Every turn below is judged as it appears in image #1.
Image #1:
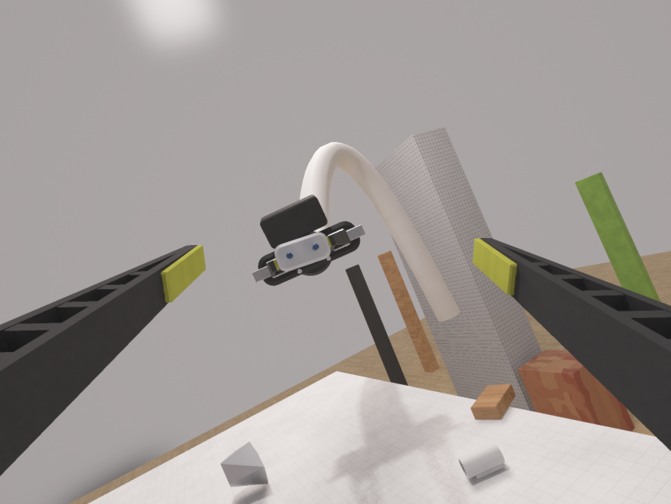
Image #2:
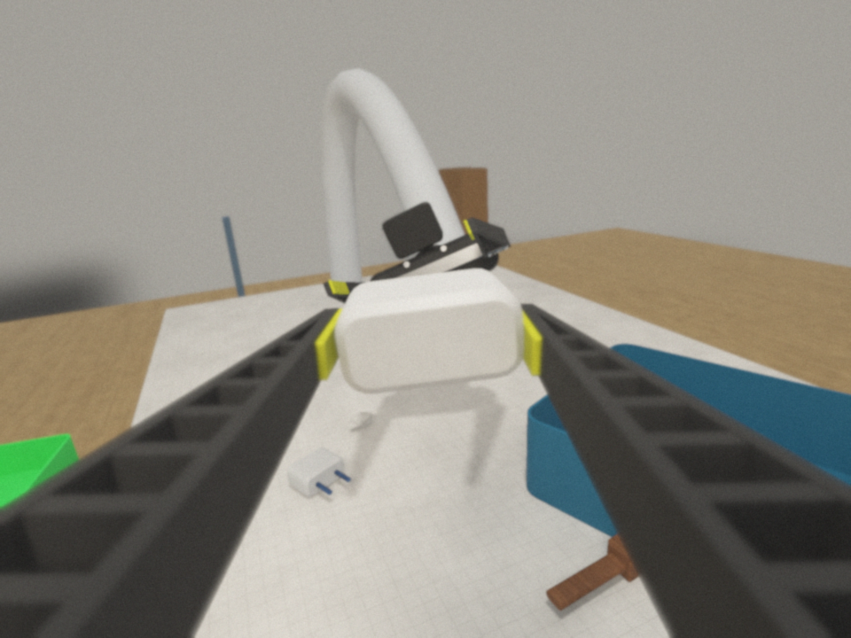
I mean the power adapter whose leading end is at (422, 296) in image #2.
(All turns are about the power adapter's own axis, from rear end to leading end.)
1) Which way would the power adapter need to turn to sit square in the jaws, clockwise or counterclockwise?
counterclockwise
